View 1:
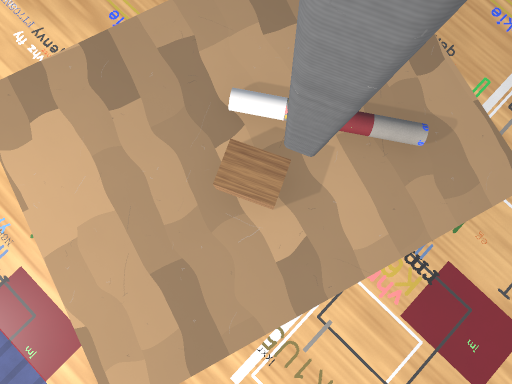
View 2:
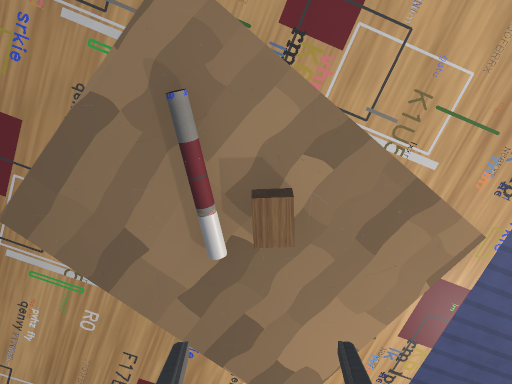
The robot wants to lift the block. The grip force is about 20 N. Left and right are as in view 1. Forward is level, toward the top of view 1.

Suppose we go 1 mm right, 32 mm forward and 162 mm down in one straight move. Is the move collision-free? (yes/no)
yes
